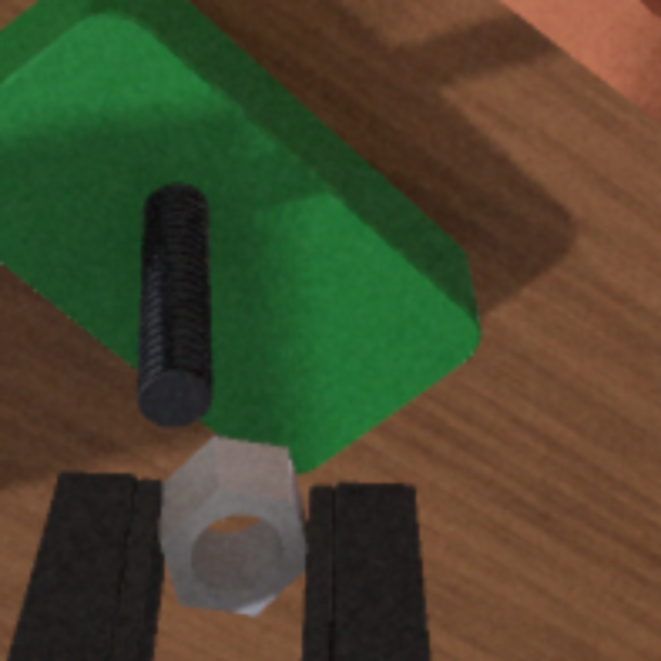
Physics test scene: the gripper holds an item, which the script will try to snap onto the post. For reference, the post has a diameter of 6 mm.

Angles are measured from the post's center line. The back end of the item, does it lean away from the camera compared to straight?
No
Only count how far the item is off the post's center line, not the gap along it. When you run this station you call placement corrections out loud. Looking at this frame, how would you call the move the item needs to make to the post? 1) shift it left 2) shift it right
1
